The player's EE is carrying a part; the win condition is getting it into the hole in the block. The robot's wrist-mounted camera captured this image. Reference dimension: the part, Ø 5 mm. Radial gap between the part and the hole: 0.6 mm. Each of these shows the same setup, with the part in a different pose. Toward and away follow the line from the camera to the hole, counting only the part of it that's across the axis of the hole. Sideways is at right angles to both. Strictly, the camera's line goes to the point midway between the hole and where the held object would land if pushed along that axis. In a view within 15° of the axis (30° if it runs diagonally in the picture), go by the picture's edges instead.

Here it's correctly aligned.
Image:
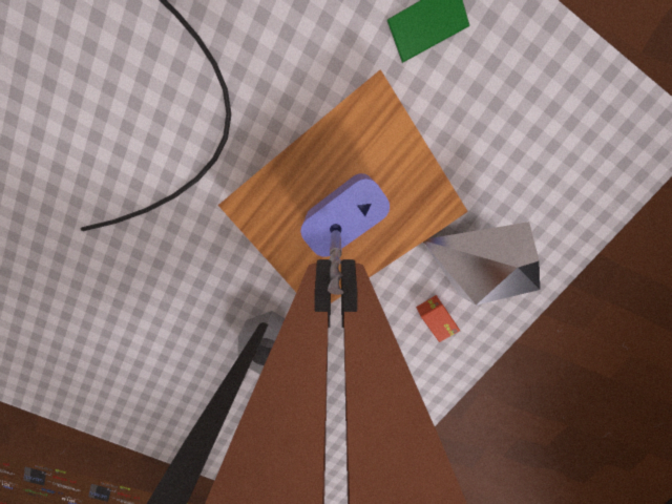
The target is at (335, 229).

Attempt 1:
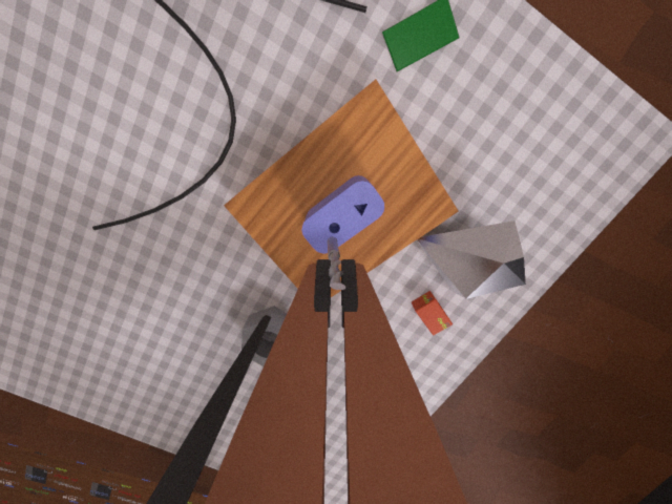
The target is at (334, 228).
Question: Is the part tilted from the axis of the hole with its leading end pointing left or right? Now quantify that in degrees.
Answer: 2° left

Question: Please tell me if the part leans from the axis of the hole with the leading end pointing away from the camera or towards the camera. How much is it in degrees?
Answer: 5° away

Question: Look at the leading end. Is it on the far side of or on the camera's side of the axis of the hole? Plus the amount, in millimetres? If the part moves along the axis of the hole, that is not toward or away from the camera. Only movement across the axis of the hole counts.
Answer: 0.8 mm to the far side
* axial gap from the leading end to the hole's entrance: 20.9 mm

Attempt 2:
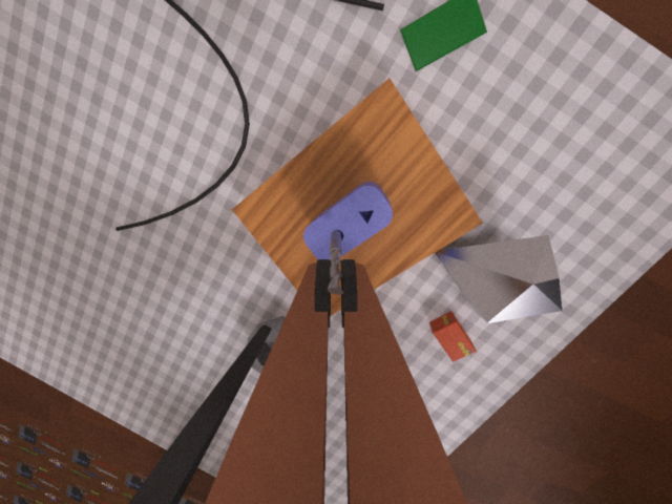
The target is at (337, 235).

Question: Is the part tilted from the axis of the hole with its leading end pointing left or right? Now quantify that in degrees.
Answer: 8° left

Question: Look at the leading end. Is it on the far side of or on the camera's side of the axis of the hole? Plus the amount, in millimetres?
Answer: 2.3 mm to the camera's side
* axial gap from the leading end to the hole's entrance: 8.0 mm

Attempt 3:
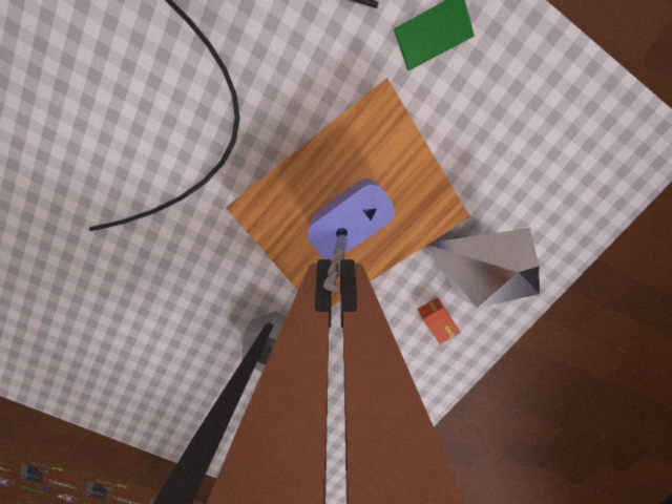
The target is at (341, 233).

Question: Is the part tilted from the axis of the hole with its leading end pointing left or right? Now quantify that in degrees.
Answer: 4° right

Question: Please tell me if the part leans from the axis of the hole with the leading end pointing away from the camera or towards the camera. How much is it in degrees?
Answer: 4° away

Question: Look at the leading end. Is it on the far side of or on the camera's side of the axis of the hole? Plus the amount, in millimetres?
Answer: 0.5 mm to the camera's side
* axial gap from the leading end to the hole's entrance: 12.7 mm

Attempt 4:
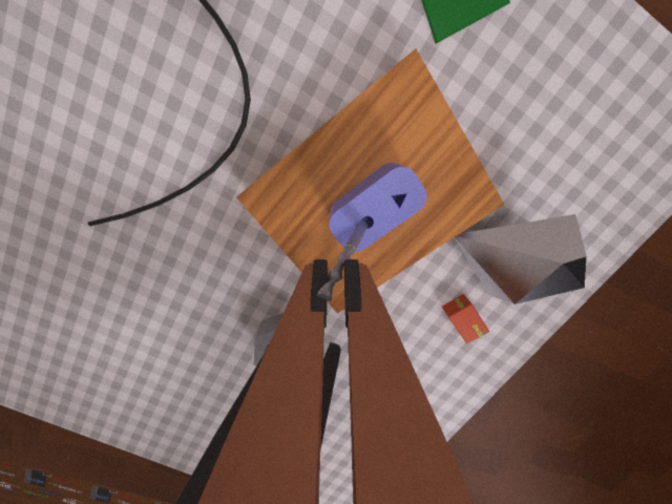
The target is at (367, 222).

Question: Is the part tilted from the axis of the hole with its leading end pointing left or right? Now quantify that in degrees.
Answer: 18° right

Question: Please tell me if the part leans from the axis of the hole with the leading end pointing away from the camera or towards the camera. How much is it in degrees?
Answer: 2° towards

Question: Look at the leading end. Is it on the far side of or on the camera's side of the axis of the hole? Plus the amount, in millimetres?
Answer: 0.4 mm to the far side
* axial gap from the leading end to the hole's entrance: 0.8 mm

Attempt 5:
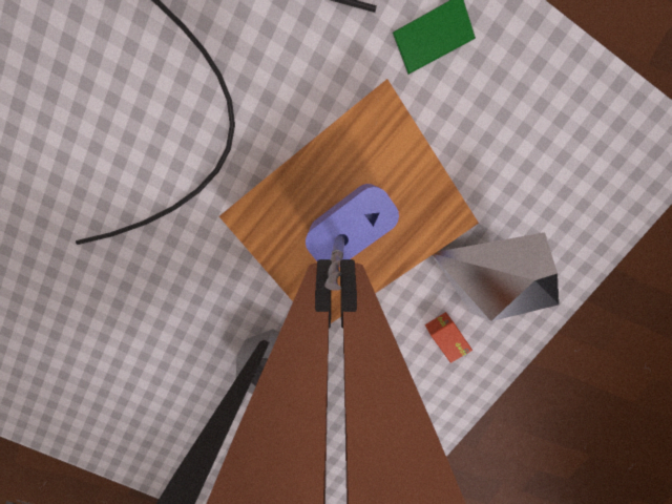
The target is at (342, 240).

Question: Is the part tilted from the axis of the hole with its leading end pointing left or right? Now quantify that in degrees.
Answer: 3° right

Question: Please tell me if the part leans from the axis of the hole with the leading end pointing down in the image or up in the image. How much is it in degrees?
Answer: 0°

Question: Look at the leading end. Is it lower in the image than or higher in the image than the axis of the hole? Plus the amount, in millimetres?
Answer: 0.2 mm lower

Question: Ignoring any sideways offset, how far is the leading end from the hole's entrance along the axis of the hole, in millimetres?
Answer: Unclear from nearly end-on: about 0 to 13 mm. A look from the side would settle it.

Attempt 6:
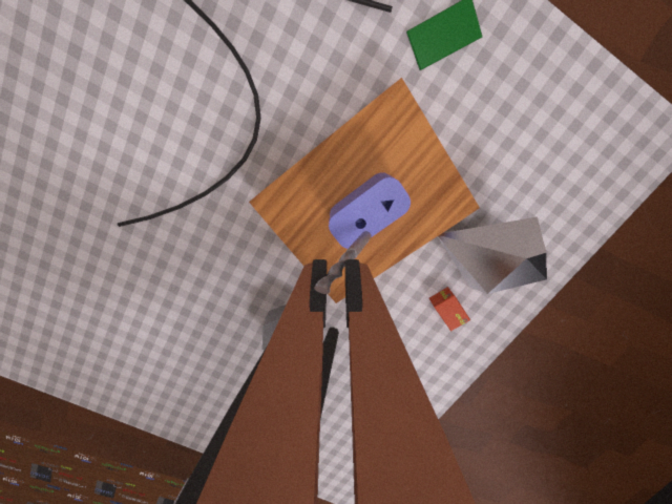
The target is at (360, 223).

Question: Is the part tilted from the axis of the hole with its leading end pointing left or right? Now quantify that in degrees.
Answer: 18° right

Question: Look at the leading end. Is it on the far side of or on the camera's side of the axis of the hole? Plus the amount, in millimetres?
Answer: 0.9 mm to the camera's side
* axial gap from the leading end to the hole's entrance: 26.7 mm

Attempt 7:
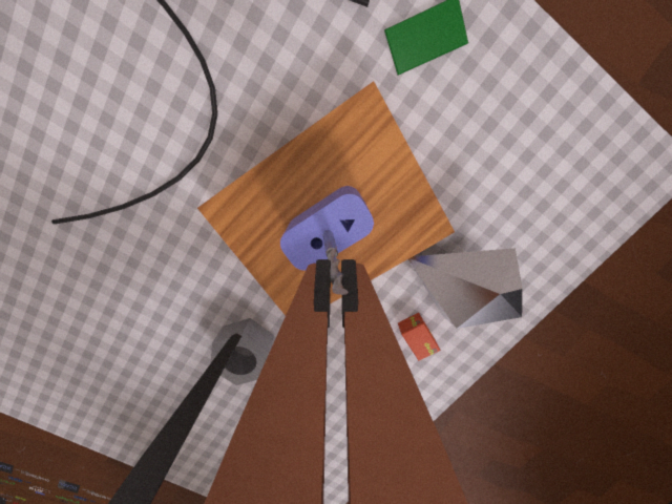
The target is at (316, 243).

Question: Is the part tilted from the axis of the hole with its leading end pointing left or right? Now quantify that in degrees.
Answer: 5° left

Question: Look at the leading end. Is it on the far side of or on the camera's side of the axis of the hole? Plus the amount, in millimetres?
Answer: 5.8 mm to the camera's side
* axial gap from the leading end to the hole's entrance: 1.5 mm
